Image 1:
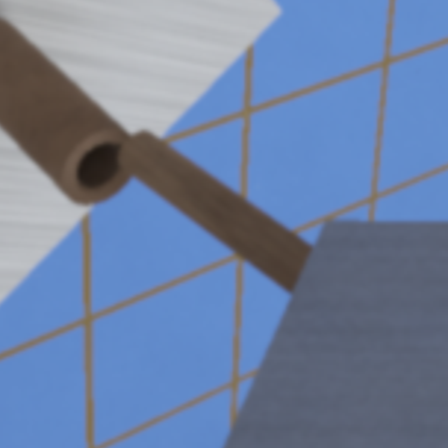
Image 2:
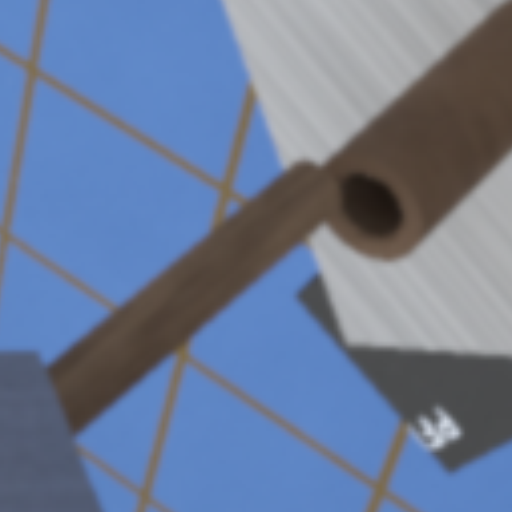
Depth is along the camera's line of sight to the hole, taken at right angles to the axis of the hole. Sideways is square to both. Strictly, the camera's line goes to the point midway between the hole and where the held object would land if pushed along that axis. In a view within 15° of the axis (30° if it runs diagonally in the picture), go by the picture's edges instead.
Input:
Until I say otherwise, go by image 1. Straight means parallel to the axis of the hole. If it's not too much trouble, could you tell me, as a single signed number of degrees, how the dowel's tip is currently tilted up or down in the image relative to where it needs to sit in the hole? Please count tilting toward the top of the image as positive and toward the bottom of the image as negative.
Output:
-5°
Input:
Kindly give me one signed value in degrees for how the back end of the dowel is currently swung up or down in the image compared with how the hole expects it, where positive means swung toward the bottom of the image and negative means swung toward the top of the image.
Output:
-5°
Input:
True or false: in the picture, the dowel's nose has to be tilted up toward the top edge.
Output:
True
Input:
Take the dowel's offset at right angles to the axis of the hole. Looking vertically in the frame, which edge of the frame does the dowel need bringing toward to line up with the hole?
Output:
The bottom edge
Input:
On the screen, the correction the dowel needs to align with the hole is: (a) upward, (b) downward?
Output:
(b) downward
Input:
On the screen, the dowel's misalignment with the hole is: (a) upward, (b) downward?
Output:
(a) upward
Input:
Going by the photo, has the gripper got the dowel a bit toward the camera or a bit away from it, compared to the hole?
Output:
A bit away from the camera, 2 mm.
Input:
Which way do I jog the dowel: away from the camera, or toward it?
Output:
toward
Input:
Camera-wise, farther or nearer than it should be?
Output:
Farther
